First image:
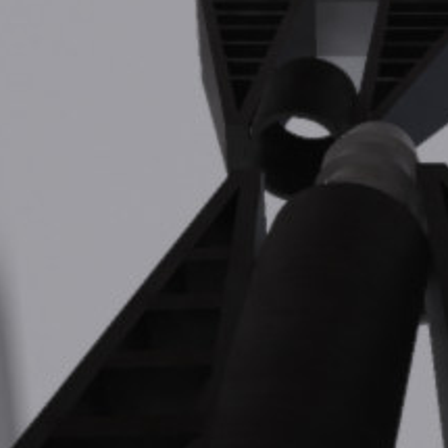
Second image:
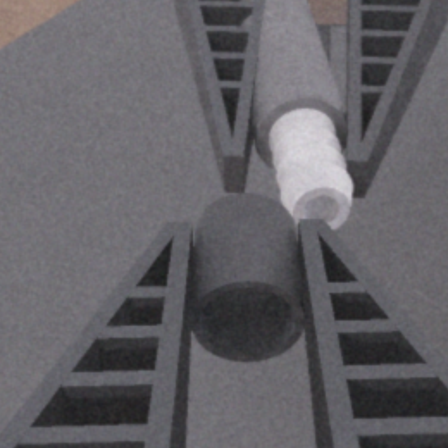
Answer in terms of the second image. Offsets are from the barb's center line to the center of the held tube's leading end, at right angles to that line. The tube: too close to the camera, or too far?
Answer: Too close

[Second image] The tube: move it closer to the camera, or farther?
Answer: Farther

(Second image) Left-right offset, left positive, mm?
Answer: 16.6 mm

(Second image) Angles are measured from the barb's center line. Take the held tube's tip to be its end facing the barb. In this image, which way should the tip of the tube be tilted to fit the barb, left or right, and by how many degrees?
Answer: Left, 4.8 degrees
